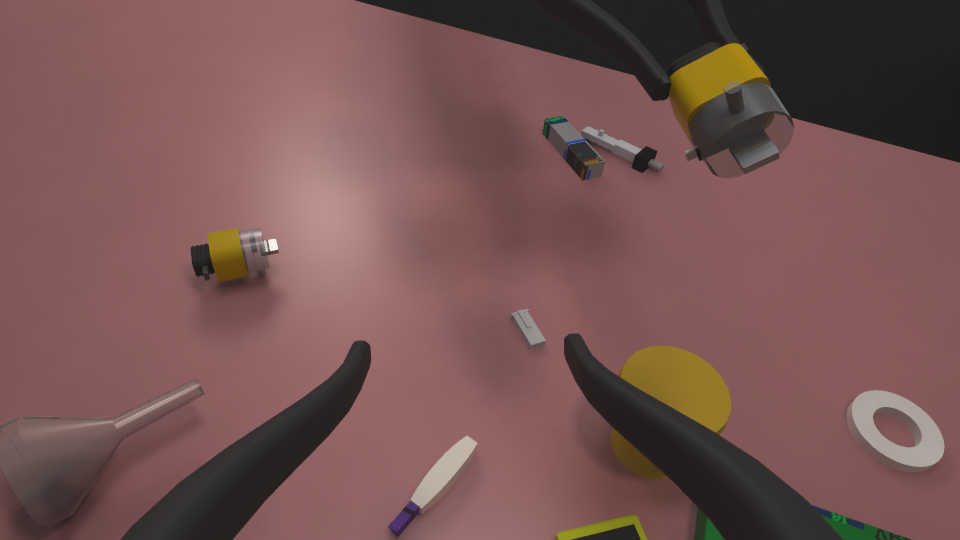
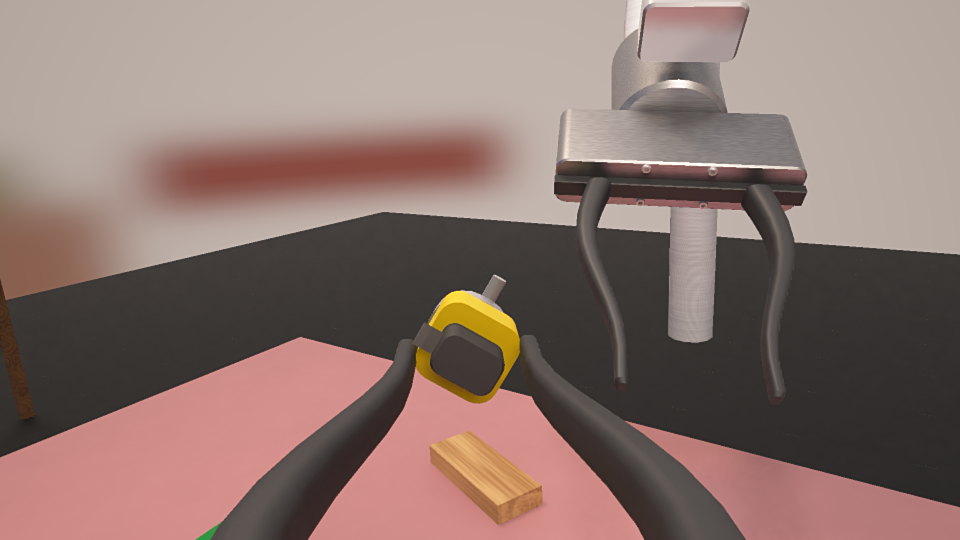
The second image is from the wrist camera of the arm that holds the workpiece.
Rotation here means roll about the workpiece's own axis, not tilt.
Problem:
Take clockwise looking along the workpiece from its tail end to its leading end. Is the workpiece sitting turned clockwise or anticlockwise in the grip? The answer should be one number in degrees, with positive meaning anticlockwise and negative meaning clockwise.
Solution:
-31.4

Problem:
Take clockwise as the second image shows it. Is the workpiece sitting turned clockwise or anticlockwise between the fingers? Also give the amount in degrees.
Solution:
31.4 deg clockwise
